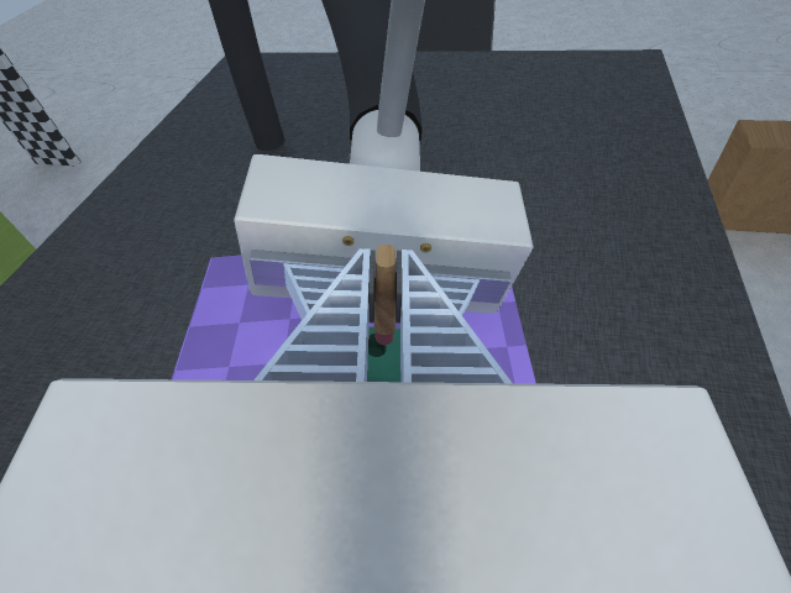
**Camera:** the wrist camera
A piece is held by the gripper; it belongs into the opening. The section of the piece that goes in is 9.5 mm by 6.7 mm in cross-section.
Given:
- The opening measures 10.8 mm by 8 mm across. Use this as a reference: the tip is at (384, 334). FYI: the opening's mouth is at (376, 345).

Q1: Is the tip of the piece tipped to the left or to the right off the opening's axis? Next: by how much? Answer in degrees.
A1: Right, 6°
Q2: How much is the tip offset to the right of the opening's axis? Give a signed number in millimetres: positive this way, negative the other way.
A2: 2.3
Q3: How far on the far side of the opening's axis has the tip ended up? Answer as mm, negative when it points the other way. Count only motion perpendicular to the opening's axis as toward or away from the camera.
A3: -3.4
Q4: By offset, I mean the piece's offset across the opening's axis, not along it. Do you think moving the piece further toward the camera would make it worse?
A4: Yes
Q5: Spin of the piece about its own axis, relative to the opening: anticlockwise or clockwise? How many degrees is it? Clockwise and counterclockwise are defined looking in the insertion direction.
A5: 0°
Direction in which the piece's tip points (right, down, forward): [-0.03, 0.61, 0.79]
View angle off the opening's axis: 32°
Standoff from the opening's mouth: 13.4 mm
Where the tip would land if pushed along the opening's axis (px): (380, 353)
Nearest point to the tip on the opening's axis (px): (379, 325)
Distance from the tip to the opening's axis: 4.1 mm
